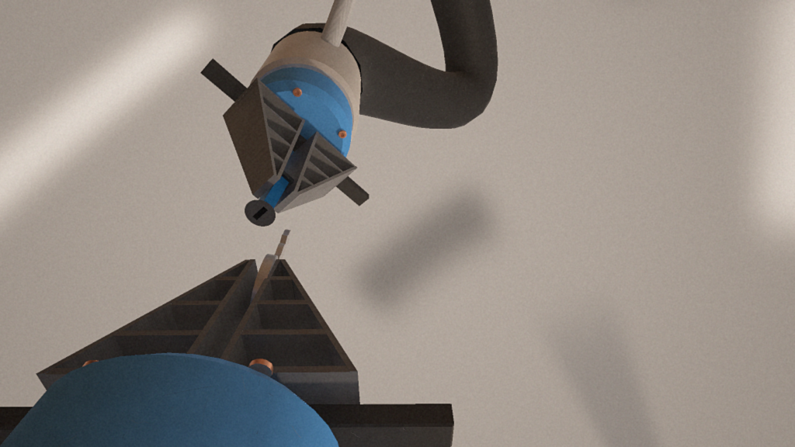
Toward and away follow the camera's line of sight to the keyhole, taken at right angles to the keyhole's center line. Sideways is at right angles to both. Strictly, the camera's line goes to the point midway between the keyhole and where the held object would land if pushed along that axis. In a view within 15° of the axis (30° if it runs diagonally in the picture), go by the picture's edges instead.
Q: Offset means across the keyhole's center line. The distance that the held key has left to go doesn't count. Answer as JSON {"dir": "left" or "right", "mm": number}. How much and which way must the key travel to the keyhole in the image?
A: {"dir": "left", "mm": 13.9}

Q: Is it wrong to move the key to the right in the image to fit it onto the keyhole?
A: Yes

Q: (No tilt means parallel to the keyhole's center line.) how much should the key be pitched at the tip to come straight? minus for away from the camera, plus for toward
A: +3°

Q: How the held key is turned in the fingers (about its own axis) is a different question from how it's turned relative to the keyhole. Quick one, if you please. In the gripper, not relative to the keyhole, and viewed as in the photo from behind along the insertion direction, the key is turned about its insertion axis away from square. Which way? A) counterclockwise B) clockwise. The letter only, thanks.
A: B

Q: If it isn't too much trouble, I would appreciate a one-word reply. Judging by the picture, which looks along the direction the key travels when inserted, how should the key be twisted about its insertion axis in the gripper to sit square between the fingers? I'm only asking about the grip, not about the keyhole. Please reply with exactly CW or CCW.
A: CCW

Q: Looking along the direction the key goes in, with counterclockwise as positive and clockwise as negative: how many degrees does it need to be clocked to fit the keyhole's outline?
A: -34°
